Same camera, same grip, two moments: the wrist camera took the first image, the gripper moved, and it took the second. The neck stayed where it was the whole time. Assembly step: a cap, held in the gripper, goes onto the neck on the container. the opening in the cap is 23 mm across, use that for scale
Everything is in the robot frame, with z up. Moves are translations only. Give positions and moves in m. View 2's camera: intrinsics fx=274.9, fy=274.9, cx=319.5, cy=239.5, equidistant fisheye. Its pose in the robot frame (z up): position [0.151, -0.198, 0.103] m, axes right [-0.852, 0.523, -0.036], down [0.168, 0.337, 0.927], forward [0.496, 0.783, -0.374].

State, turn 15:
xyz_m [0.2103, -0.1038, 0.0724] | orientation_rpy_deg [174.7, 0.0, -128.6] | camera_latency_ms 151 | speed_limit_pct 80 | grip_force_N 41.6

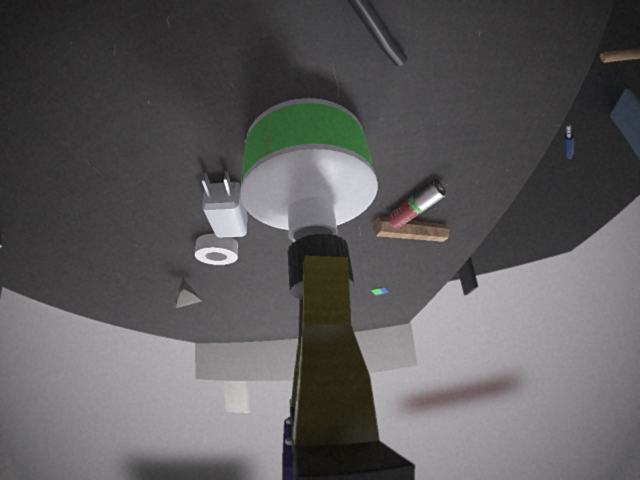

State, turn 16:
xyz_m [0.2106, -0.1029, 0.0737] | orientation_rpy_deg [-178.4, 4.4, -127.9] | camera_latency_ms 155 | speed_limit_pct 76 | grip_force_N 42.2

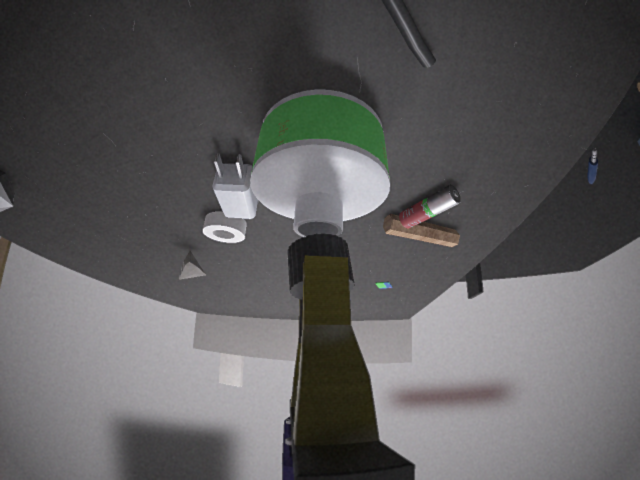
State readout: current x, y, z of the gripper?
[0.2106, -0.1029, 0.0737]
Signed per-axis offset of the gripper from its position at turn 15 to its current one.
[0.0003, 0.0009, 0.0013]
